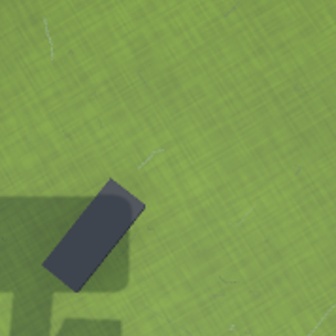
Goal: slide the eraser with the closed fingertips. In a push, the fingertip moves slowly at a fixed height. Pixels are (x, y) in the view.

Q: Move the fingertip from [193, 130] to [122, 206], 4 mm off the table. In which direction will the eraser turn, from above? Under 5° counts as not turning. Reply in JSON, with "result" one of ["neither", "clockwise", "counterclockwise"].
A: {"result": "neither"}
